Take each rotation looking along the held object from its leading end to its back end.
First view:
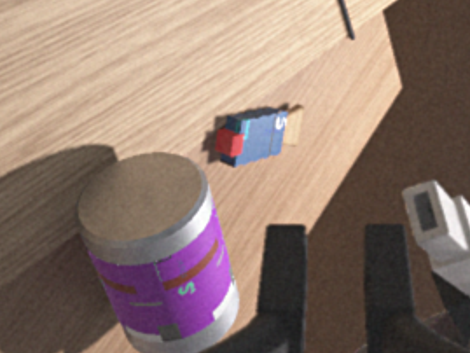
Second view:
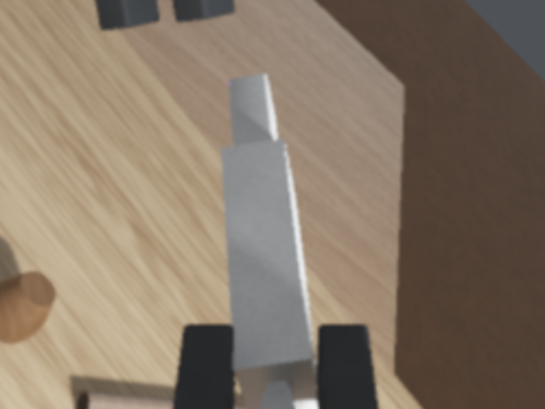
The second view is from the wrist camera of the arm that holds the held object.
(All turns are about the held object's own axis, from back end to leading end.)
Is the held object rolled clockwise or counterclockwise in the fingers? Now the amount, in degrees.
8 degrees clockwise

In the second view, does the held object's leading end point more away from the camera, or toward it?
away

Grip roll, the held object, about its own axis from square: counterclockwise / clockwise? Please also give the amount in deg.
8 degrees clockwise
